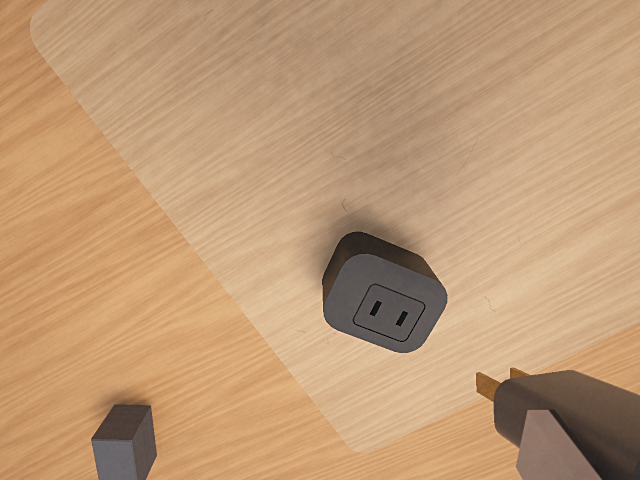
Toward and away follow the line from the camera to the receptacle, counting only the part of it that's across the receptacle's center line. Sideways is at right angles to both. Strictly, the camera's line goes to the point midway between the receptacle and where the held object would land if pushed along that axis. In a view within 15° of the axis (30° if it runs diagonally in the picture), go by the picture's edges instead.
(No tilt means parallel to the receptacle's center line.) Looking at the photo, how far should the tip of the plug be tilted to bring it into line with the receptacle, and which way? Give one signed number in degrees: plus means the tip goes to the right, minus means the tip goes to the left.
20°
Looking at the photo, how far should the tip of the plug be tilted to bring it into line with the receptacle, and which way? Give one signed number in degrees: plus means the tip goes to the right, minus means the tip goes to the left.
20°
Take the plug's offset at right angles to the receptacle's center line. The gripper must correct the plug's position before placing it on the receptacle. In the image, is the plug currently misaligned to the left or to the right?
To the right
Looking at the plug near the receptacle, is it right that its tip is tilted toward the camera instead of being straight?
No
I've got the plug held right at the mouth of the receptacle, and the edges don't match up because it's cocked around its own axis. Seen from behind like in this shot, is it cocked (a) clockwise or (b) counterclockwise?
b
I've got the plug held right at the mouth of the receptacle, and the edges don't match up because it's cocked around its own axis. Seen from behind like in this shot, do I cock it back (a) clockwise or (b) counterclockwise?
a
